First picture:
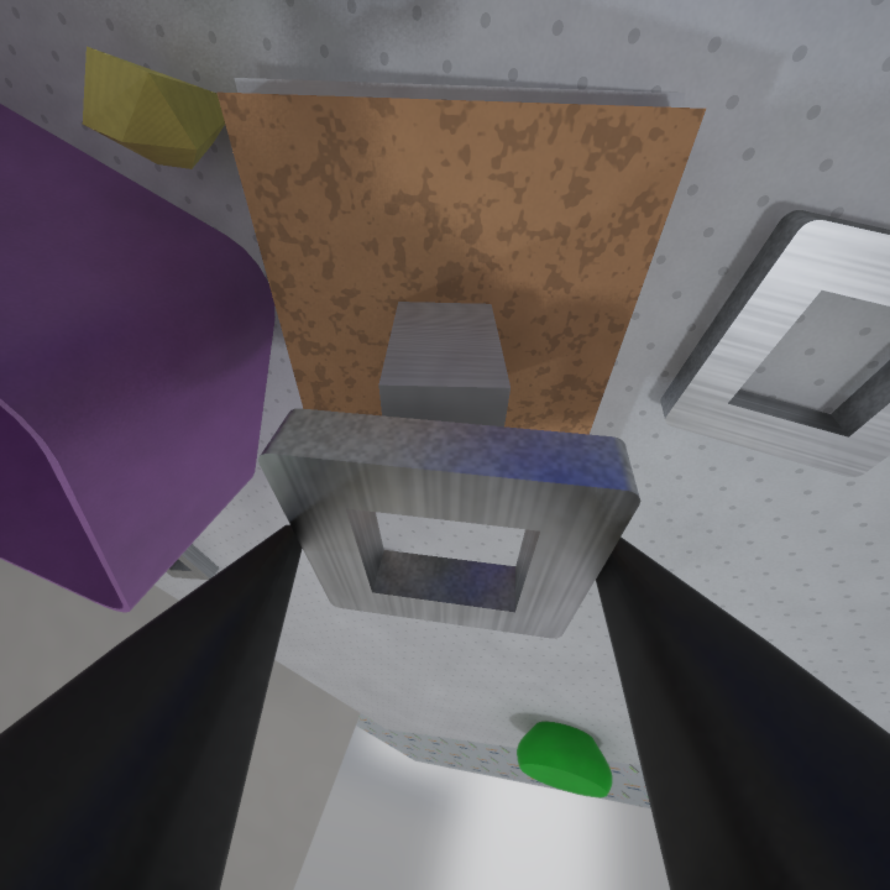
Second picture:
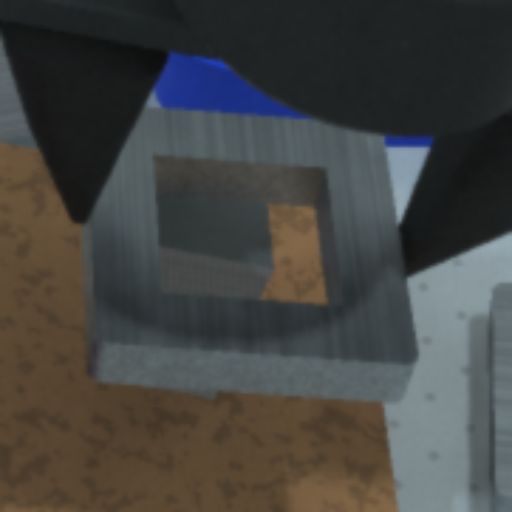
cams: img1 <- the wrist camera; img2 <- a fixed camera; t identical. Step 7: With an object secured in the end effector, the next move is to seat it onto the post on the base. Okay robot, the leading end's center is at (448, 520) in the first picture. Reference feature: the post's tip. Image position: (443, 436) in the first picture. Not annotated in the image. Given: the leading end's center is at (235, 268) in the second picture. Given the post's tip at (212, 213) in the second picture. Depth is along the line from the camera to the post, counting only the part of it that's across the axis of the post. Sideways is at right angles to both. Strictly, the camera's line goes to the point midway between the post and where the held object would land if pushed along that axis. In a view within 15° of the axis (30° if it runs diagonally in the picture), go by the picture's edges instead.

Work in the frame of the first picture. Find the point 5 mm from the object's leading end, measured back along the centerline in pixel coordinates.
(445, 543)
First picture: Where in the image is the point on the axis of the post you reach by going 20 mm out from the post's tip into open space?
(443, 536)
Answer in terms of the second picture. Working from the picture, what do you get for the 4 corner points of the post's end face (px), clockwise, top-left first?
(152, 159), (265, 182), (274, 268), (157, 246)
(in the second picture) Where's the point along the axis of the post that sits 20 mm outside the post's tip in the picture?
(249, 128)
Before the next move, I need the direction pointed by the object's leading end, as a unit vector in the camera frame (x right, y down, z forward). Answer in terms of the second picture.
[-0.13, 0.77, 0.63]
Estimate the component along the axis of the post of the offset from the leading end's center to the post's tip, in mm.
5 mm
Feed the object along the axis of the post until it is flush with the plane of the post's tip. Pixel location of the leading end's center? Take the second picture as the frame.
(226, 288)
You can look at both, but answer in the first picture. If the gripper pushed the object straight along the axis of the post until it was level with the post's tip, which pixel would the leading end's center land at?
(448, 500)
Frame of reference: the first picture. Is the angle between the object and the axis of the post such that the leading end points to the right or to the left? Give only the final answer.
right
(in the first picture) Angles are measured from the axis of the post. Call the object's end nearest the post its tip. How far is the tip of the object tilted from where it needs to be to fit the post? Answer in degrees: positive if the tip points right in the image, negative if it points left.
+8°
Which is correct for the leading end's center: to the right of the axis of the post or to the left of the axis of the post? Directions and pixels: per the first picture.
right
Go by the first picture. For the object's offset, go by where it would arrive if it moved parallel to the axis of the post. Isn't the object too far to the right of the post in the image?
Yes
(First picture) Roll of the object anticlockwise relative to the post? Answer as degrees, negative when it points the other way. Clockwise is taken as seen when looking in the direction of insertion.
1
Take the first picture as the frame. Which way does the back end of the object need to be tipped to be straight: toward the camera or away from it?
The back end needs to be tipped toward the camera.
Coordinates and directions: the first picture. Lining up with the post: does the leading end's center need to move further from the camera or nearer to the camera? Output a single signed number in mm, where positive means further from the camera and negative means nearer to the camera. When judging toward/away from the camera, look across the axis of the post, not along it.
-17
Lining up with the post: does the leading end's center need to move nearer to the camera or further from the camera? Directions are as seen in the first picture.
nearer
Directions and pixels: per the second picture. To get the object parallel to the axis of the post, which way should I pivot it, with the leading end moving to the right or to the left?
left
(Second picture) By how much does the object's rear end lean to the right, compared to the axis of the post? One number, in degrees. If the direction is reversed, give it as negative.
-6
